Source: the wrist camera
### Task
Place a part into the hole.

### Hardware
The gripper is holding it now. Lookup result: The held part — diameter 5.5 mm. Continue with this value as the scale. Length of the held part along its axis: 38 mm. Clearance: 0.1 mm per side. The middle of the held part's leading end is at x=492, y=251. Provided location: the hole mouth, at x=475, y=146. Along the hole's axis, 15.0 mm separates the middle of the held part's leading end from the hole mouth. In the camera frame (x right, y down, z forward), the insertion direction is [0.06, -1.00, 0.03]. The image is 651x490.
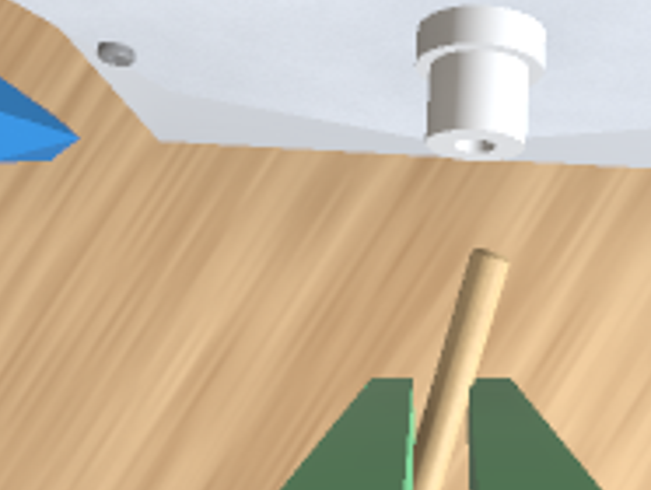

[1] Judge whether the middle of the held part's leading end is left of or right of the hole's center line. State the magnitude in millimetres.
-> Right, 3.1 mm
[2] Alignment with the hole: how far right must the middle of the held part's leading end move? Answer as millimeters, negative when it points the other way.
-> -3.1
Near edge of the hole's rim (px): x=475, y=139
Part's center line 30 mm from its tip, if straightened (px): x=480, y=473
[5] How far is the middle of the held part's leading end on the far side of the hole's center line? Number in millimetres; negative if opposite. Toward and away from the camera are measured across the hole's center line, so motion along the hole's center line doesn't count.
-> -2.2
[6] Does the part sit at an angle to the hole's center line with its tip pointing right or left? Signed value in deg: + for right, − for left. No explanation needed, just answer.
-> +14
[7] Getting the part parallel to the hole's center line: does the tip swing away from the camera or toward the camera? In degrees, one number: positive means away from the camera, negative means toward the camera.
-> +12
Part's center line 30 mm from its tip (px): x=429, y=458
